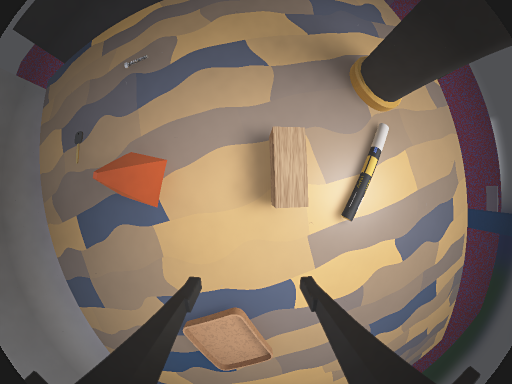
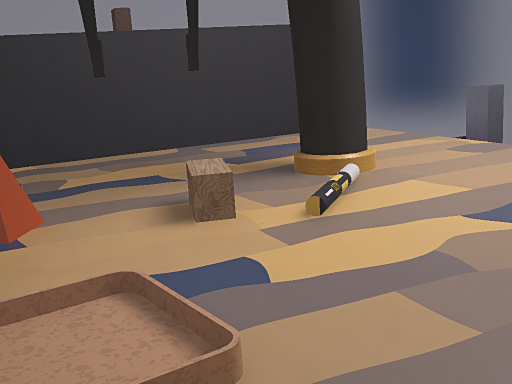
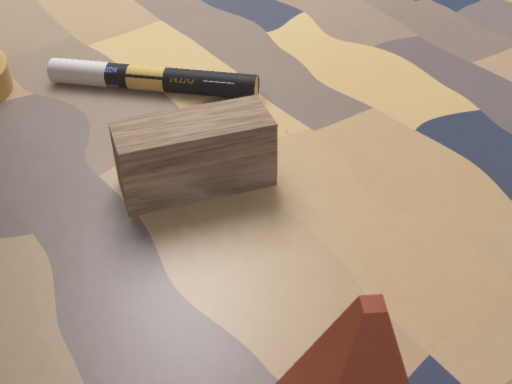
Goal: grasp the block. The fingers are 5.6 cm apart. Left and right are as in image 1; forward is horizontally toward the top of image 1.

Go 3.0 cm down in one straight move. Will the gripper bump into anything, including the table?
No.
